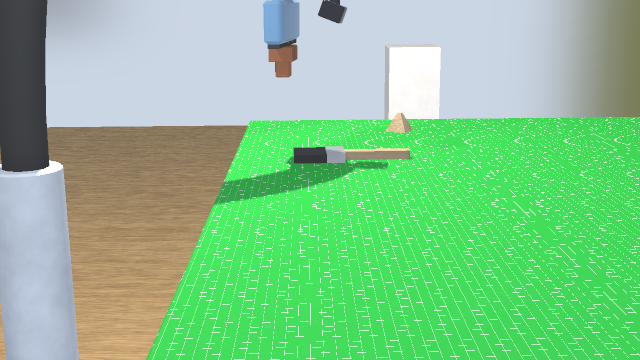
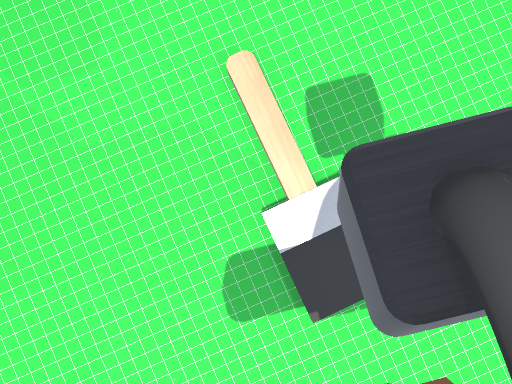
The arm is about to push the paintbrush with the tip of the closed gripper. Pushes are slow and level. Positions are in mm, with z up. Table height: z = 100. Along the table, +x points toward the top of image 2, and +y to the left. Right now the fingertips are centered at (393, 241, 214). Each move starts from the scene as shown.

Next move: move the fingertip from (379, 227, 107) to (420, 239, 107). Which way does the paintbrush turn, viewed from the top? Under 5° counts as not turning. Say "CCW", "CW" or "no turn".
no turn

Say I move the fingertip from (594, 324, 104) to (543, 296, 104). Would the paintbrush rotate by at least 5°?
No

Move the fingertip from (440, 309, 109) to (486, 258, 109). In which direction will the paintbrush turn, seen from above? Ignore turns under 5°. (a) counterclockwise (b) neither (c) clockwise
c

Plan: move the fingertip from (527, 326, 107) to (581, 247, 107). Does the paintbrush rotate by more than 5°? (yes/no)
yes

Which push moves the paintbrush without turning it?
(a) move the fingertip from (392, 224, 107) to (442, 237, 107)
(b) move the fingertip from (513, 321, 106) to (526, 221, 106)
(a)

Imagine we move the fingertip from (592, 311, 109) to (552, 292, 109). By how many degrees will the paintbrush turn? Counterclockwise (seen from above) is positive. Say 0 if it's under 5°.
0

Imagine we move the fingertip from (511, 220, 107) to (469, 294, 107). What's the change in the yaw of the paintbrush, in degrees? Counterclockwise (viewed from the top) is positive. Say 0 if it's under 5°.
33
